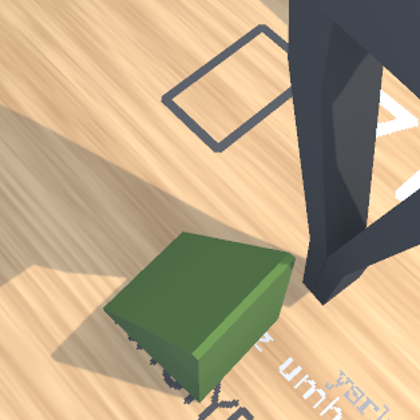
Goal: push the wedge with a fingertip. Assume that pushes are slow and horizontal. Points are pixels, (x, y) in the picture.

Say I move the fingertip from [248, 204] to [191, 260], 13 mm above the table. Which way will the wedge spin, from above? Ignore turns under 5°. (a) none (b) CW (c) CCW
c
